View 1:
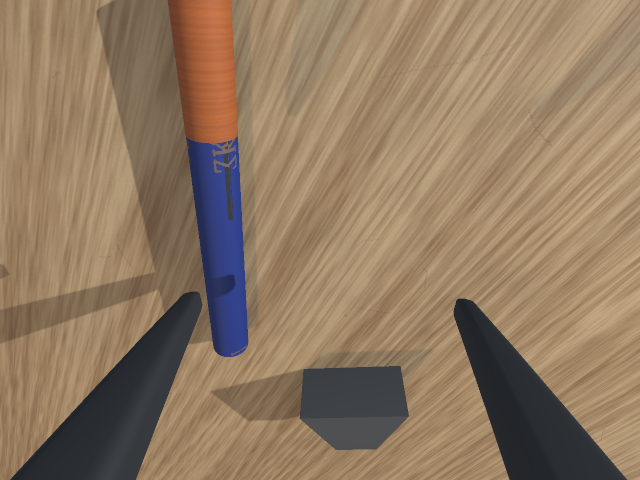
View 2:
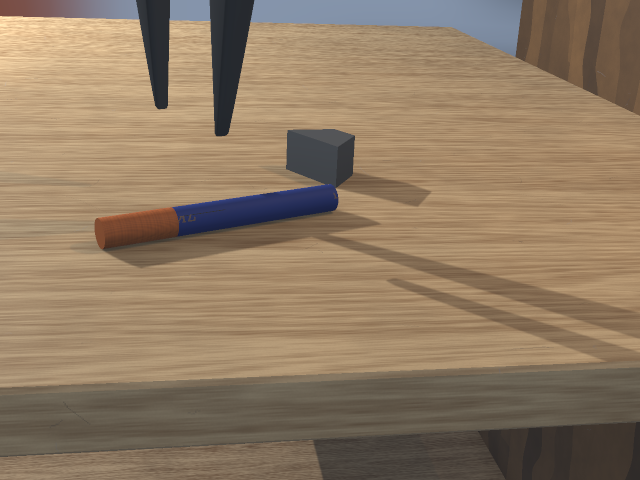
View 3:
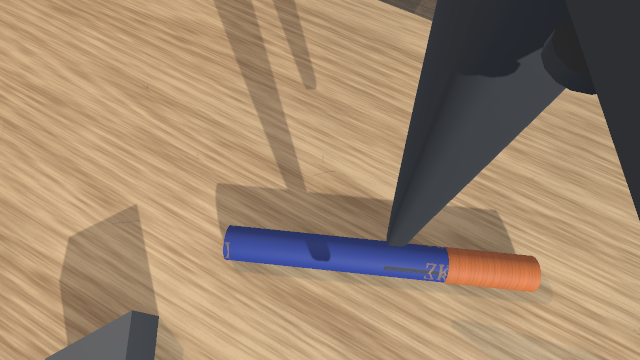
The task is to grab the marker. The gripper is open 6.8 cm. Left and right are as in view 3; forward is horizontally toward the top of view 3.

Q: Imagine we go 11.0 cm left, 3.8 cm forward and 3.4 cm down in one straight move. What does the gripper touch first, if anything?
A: The trapezoidal block
